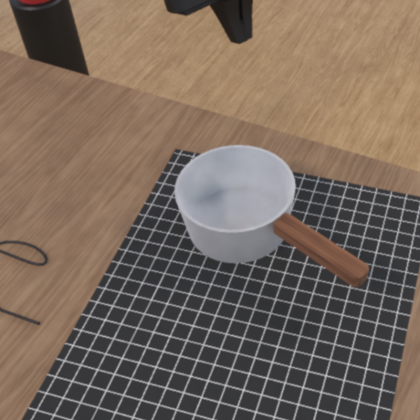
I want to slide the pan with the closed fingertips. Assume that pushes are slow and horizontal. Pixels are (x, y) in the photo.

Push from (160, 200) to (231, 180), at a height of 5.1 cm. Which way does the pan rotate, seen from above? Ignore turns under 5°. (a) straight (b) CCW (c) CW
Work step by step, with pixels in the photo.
In the photo, it goes mostly right.
The center of mass is at (241, 212). Projected to the push's height, it's at (240, 196).
The push's line passes above the center of mass.
Pushing right, above the center of mass, turns it clockwise.
Answer: c
